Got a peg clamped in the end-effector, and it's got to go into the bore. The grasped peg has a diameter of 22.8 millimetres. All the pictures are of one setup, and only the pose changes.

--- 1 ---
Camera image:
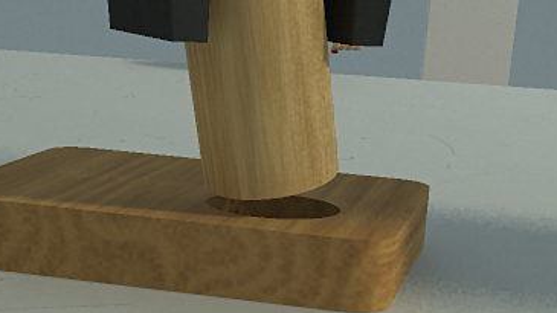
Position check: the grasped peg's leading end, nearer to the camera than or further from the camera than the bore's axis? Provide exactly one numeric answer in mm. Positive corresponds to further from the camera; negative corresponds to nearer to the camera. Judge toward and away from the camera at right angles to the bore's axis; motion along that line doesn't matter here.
-3
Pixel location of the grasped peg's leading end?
x=271, y=174

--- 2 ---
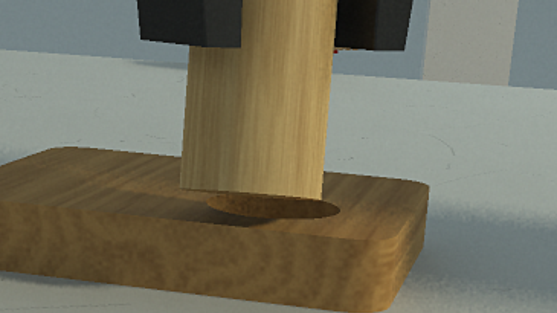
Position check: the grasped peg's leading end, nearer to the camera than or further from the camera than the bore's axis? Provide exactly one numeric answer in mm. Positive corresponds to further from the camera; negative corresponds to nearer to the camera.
-15
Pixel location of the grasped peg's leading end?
x=250, y=194

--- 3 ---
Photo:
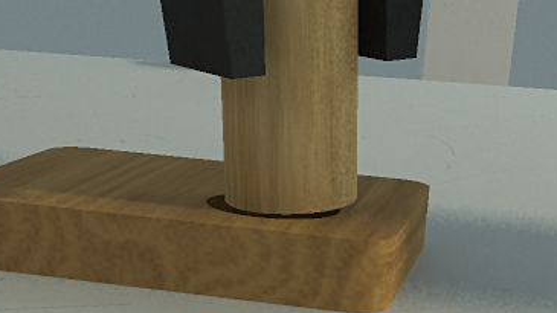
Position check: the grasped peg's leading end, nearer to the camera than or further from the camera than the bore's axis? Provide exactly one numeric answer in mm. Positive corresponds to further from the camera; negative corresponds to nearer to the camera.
+1
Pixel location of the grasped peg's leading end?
x=291, y=197

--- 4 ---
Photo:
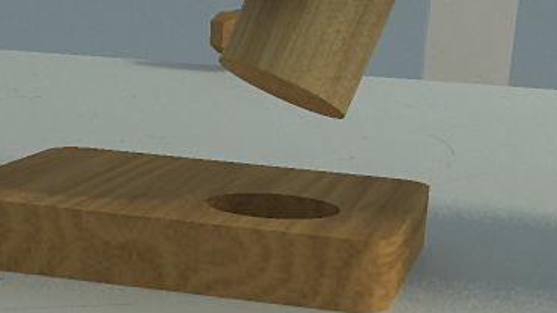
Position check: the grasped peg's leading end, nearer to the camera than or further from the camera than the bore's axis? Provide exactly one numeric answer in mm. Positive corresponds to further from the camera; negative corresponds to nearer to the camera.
-3
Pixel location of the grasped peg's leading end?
x=281, y=89

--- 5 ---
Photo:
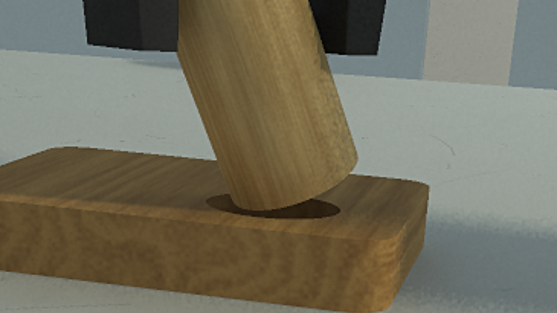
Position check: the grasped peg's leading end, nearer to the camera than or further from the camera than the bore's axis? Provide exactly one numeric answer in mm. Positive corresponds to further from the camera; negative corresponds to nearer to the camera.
0
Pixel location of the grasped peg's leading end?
x=294, y=176
